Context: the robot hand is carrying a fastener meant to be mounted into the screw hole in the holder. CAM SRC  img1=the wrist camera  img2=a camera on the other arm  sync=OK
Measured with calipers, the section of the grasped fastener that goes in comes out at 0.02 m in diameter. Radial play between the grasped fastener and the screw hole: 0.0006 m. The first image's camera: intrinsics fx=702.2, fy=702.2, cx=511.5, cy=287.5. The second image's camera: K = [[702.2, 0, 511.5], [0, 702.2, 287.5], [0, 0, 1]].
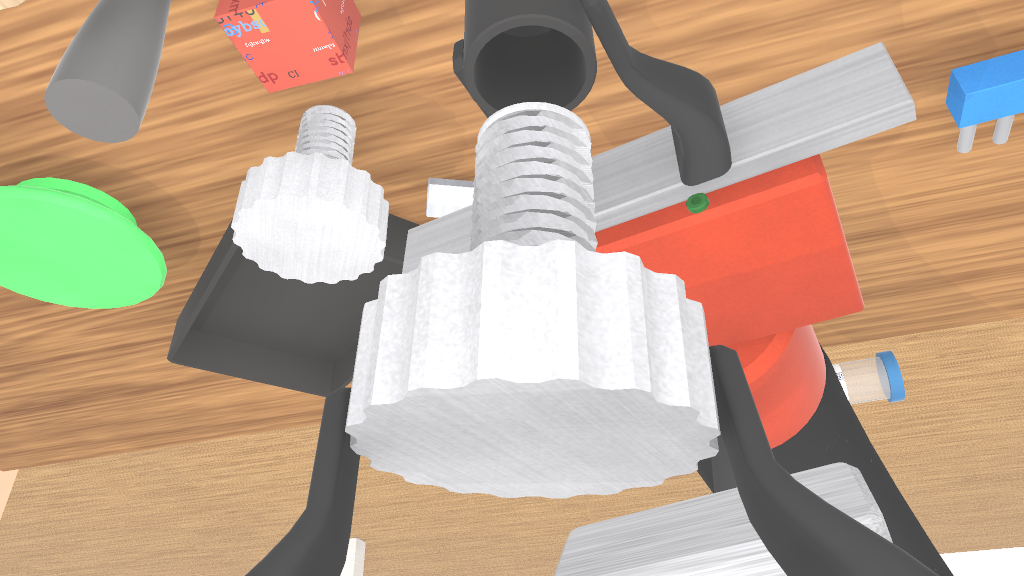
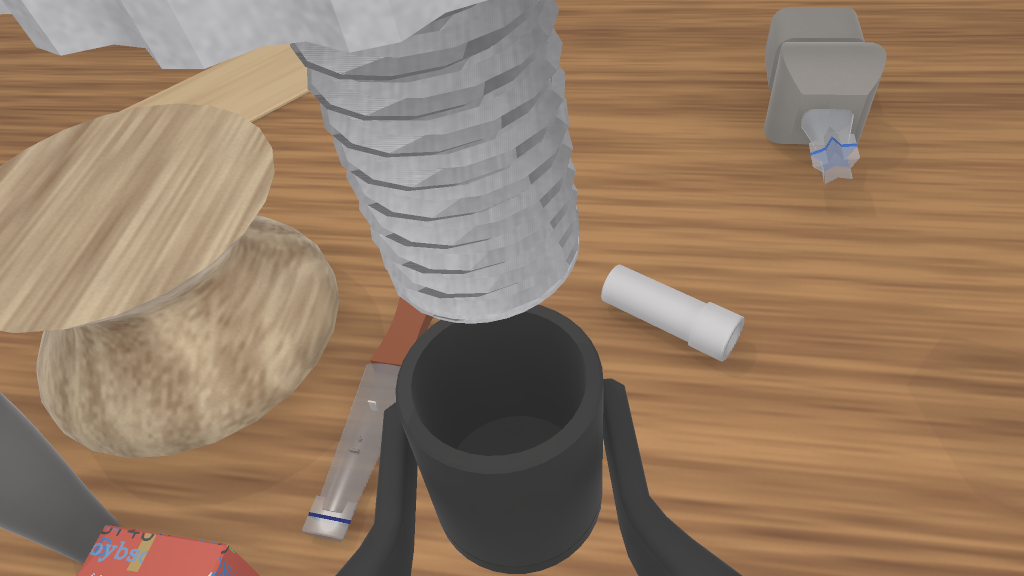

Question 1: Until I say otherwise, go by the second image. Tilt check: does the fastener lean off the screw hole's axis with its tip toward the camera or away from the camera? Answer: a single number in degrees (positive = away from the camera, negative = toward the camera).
1.4
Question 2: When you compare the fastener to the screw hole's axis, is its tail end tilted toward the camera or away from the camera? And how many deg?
toward, 1.4°
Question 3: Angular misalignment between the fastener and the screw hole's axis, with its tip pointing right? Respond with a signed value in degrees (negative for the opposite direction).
3.8
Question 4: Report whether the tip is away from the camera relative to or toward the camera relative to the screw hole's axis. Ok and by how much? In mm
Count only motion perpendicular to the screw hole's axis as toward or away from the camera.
away, 2 mm
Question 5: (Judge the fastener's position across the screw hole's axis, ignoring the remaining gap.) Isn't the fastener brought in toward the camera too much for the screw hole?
No
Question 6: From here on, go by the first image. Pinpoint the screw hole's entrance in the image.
[530, 74]
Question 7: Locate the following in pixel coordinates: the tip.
[533, 141]
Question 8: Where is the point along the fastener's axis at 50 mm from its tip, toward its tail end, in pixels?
[531, 422]
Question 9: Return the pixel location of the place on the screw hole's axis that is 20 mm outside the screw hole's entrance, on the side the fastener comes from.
[534, 150]
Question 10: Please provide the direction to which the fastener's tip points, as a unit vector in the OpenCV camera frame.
[0.02, -0.86, 0.51]
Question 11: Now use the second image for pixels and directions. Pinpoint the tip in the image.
[485, 251]
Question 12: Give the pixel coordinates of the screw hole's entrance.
[498, 376]
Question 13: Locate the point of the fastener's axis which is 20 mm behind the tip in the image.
[440, 81]
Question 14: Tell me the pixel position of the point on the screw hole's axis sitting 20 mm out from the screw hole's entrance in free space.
[477, 260]
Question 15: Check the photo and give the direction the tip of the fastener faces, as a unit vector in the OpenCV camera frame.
[0.15, 0.64, 0.75]
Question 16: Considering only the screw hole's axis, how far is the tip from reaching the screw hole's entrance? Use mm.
20 mm
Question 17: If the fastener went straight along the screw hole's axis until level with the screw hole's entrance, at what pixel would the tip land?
[504, 365]
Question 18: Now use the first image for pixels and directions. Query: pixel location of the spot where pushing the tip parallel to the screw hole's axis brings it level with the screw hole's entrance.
[529, 66]
